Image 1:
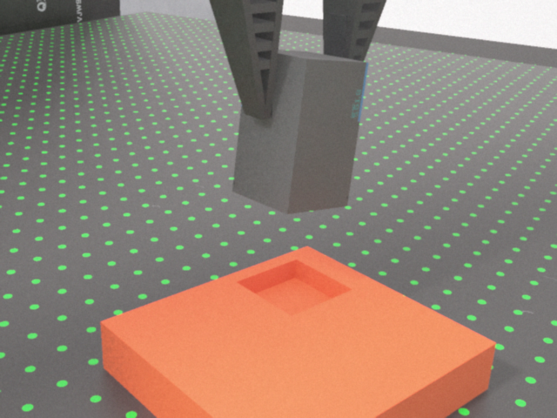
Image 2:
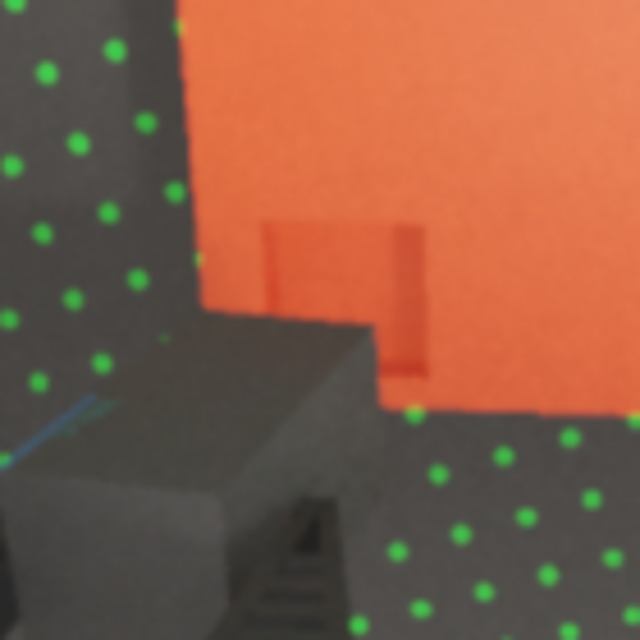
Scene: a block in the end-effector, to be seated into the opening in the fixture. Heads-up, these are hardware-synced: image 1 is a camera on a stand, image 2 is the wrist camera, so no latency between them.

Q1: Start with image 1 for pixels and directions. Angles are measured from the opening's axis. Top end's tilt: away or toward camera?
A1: away

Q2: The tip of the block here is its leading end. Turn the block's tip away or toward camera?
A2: away

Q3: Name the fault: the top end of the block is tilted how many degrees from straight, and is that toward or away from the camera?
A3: 8 degrees away from the camera

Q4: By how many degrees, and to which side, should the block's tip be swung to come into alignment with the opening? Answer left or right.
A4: 4 degrees, right

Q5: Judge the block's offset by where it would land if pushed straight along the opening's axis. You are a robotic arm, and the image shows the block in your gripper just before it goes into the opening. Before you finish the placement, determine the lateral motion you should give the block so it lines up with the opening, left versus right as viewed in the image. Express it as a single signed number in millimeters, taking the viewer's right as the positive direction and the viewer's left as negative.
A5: +2.8 mm

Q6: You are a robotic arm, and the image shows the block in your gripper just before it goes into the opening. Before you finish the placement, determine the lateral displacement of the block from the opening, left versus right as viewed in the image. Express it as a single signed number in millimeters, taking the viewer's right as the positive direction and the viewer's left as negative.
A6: -2.8 mm

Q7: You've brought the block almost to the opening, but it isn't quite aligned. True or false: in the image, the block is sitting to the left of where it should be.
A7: True

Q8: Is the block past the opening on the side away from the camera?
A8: Yes

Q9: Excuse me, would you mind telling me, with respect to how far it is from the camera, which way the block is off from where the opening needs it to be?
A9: Too far from the camera

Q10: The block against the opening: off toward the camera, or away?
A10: away
